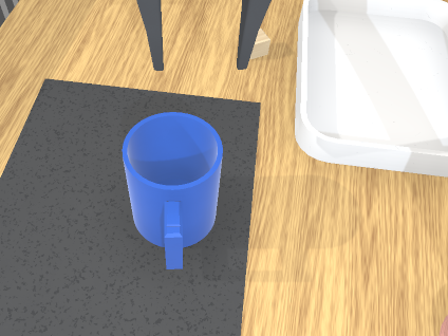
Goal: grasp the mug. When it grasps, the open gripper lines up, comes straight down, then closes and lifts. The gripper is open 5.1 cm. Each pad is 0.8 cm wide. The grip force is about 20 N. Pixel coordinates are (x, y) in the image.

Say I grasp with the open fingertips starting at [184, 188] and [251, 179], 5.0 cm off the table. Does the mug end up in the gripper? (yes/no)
yes
